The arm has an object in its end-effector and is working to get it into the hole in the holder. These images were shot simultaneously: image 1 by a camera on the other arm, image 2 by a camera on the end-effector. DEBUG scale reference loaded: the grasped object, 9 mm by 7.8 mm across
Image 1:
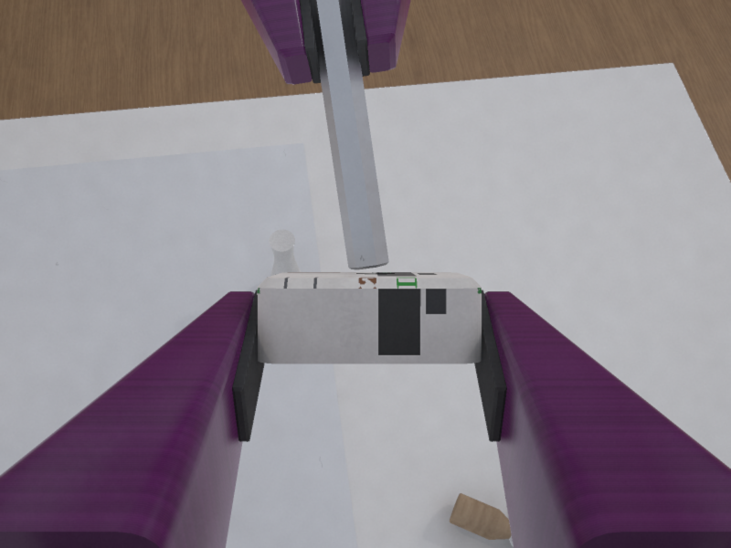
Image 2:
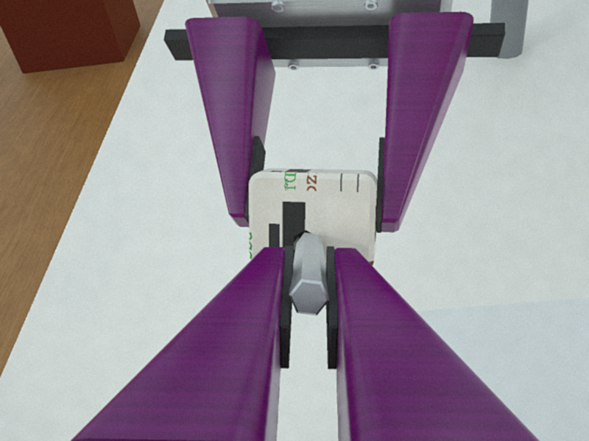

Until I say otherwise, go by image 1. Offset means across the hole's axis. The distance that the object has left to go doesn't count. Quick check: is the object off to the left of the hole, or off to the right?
It's off to the left.

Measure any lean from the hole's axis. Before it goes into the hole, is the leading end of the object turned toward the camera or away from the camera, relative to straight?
away

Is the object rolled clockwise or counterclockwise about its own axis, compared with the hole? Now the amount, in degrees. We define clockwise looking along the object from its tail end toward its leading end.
23° counterclockwise

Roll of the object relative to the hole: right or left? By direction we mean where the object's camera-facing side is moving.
right

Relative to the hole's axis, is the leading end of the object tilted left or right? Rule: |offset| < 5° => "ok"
right

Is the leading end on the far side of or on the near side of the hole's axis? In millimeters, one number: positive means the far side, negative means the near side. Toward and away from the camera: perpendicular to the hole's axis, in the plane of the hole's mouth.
-0.2

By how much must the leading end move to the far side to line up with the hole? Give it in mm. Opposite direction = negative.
0.2
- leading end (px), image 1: [369, 267]
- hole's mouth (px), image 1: [375, 273]
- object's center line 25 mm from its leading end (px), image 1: [352, 152]
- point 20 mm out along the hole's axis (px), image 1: [375, 181]
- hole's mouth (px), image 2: [306, 244]
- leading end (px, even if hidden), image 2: [309, 244]
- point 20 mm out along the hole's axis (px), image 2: [296, 257]
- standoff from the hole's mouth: 1.4 mm
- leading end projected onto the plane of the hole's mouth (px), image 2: [310, 243]
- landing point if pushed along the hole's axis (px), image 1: [369, 273]

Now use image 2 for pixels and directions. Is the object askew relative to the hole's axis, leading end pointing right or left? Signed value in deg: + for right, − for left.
-8

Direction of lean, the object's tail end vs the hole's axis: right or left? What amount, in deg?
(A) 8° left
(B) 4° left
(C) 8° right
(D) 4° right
C
